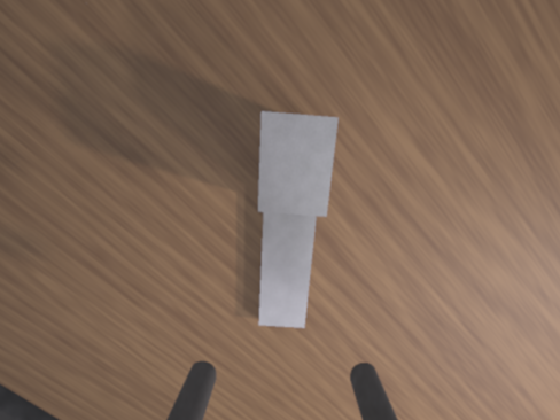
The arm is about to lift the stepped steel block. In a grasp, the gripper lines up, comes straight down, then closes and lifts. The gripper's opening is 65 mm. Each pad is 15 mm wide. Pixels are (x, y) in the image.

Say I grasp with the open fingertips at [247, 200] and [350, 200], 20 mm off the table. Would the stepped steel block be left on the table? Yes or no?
No
